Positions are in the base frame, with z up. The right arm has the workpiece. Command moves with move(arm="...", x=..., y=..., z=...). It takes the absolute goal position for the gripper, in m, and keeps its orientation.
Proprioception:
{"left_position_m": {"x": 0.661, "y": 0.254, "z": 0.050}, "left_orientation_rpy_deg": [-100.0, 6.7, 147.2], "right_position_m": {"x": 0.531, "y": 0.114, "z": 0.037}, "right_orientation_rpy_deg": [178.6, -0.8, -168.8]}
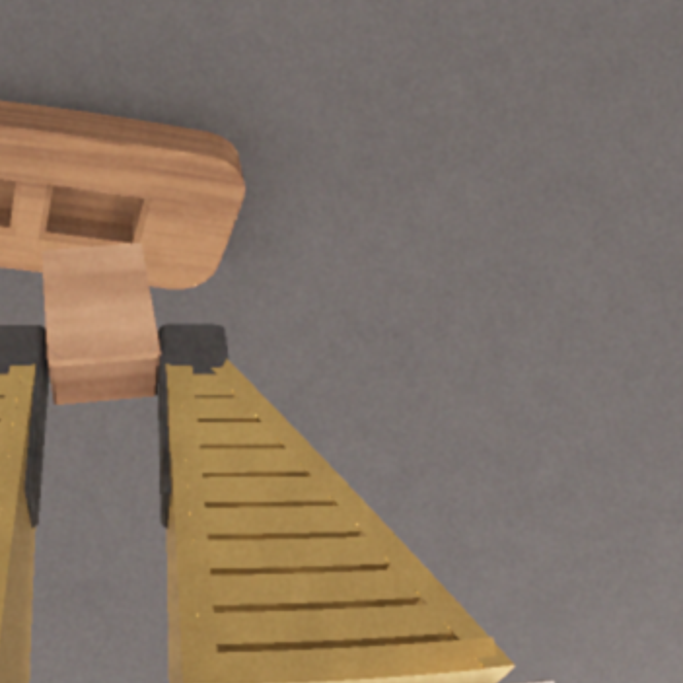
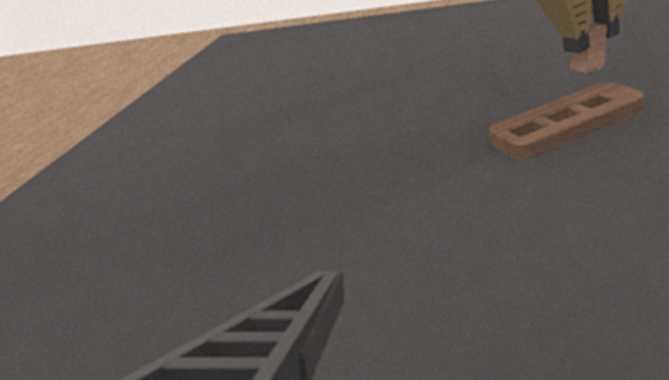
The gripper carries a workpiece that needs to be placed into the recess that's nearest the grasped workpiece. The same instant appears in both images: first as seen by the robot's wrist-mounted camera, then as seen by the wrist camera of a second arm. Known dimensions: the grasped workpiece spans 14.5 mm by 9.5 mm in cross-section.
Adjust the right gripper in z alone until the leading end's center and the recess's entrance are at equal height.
move(arm="right", x=0.531, y=0.114, z=0.021)
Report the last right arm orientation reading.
[178.6, -0.8, -168.8]
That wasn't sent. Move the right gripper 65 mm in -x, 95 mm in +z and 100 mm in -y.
move(arm="right", x=0.466, y=0.014, z=0.132)
